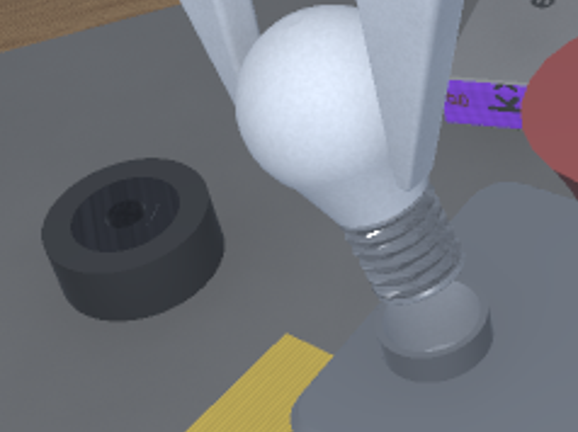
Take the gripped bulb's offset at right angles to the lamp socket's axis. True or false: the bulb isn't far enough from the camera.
True
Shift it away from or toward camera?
Away
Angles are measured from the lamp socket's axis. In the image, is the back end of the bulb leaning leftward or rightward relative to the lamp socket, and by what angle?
Leftward, 11.1°
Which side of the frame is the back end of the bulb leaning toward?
Left
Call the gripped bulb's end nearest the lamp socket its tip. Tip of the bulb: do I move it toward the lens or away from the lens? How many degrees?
Away from the lens, 13.4°
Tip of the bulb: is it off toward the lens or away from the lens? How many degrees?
Toward the lens, 13.4°
